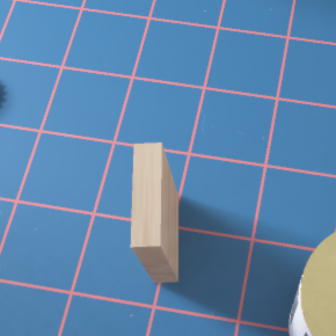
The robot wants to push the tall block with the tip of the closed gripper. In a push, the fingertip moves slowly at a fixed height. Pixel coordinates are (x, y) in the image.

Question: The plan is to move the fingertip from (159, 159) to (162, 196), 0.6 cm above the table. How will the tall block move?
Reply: It slides along with almost no turn.
